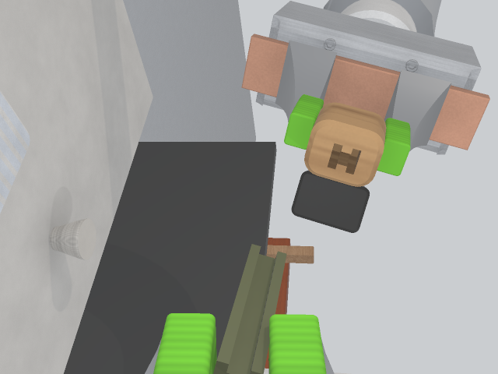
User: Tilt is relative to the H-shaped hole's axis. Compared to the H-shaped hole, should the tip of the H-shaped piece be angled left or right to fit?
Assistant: Right.
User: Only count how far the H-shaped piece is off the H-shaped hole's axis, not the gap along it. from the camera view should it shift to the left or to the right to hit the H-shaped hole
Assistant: to the right
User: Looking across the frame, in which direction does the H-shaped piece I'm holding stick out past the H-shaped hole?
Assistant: To the left.
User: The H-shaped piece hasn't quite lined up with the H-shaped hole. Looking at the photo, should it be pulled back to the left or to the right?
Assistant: It should be pulled back to the right.
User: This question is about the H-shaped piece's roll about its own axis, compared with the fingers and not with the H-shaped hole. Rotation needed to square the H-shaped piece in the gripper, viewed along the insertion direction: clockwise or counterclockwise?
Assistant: Counterclockwise
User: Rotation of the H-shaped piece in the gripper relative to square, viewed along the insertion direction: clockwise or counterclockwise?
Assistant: Clockwise
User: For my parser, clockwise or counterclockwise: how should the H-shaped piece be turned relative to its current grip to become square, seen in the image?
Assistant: counterclockwise
